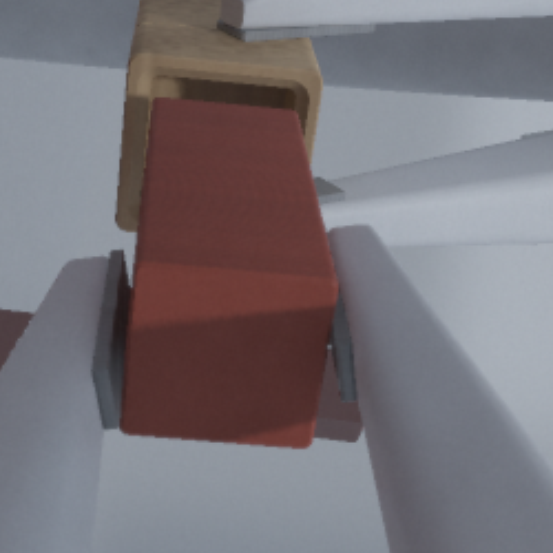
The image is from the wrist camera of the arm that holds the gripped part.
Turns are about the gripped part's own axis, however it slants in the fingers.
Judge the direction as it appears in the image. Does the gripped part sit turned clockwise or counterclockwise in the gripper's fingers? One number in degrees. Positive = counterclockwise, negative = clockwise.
-14

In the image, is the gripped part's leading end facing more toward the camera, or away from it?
Away

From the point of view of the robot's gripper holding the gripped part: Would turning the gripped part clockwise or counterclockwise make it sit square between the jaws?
Counterclockwise

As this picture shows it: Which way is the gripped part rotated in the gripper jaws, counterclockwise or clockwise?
Clockwise
